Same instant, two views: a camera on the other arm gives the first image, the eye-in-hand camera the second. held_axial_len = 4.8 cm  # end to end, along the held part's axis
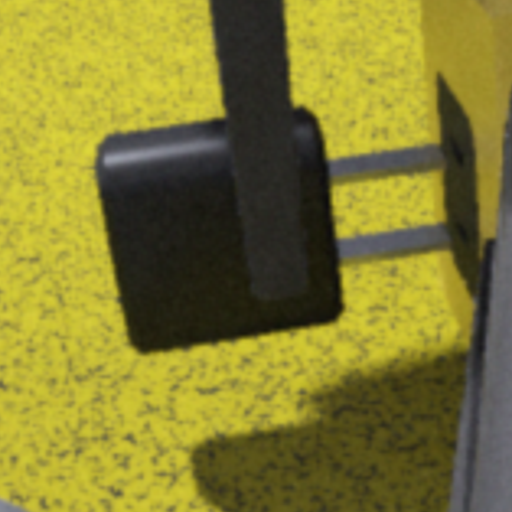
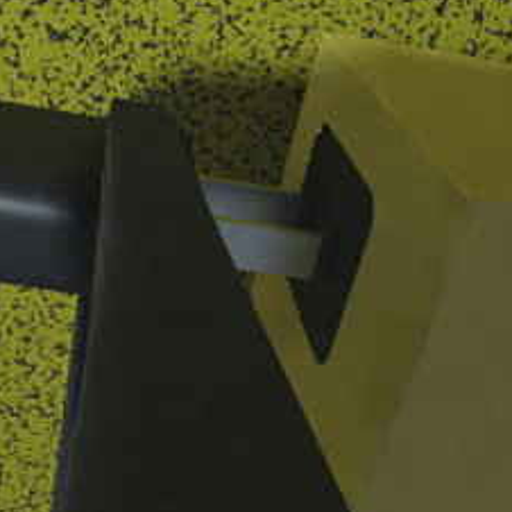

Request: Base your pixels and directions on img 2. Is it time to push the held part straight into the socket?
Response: Yes. It's lined up and straight, so guide it straight in.
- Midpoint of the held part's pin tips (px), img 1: (446, 196)
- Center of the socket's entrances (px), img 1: (459, 193)
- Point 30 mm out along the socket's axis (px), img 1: (251, 224)
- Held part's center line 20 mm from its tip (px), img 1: (308, 217)
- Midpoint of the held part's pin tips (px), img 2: (308, 234)
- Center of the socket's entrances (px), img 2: (321, 236)
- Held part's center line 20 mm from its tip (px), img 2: (164, 211)
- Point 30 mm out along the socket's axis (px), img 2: (104, 202)
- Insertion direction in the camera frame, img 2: [0.99, 0.16, 0.07]
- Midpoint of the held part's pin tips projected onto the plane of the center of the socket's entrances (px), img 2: (321, 236)
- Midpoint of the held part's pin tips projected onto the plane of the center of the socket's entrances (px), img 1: (459, 194)
